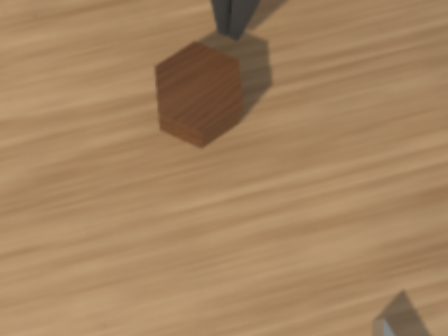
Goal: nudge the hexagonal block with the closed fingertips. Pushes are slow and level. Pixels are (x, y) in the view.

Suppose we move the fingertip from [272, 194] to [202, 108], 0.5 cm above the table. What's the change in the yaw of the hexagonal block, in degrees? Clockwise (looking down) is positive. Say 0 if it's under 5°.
0
